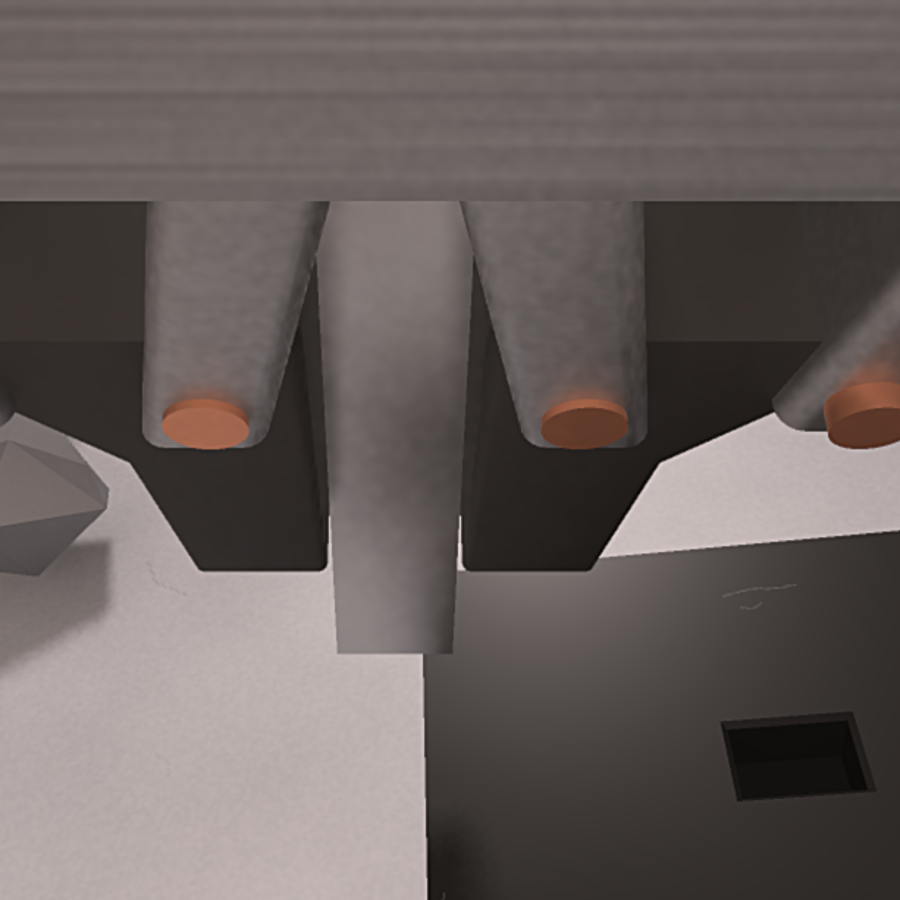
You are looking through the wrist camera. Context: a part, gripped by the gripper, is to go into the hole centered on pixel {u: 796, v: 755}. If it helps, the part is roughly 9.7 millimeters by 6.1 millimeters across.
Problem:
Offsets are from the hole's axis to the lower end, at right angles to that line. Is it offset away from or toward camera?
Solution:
Away

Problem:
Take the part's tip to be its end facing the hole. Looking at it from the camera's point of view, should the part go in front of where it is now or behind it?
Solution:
front

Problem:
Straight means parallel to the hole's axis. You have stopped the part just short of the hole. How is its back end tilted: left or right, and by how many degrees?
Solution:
Right, 8°

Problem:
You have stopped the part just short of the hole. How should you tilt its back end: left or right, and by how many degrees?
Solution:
Left, 8°

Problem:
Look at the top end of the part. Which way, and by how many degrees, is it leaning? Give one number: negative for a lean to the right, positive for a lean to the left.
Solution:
-8°

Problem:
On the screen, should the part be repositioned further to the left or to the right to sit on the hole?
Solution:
It should be repositioned further to the right.

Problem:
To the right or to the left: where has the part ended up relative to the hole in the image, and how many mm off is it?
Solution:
To the left, 33.4 mm

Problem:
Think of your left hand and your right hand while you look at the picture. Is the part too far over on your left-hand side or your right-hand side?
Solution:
It's too far over on the left-hand side.
